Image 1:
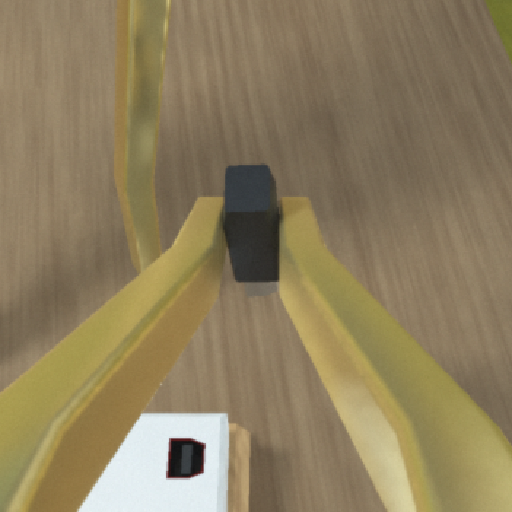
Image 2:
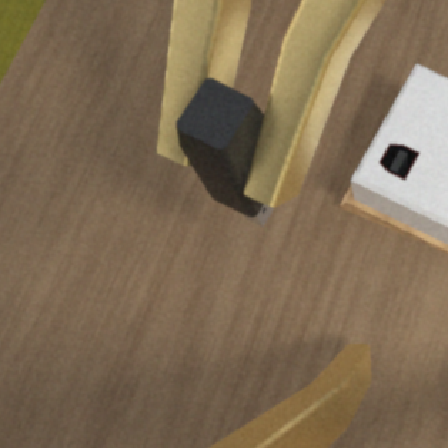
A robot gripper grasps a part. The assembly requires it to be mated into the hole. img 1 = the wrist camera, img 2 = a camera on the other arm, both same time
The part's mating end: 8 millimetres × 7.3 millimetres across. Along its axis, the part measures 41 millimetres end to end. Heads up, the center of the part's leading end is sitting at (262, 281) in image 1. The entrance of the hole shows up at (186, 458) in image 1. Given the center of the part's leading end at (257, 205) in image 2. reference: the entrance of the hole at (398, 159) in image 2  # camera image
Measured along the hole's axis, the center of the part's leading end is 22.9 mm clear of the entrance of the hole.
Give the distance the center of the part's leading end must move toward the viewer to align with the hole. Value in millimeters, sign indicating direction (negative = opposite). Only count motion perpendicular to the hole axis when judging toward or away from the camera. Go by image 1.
30.9

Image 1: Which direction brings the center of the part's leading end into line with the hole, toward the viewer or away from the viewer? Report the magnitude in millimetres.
toward, 30.9 mm

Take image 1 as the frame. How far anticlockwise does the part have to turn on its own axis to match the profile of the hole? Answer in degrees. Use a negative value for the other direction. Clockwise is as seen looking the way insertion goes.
0

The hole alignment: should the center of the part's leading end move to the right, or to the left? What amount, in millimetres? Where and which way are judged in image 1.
left, 23.7 mm

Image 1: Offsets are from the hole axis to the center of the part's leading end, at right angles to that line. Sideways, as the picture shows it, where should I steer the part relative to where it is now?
Further left

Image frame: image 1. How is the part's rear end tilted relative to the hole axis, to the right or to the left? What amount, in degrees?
left, 3°
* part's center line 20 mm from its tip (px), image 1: (255, 240)
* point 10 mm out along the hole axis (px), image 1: (182, 445)
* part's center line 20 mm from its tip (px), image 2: (240, 168)
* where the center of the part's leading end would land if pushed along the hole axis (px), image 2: (276, 238)
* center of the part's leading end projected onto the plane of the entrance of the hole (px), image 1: (263, 321)

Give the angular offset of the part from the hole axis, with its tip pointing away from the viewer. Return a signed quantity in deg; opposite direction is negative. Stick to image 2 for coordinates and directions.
1

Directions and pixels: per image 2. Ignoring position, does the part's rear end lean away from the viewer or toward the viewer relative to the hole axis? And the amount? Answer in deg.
toward, 1°
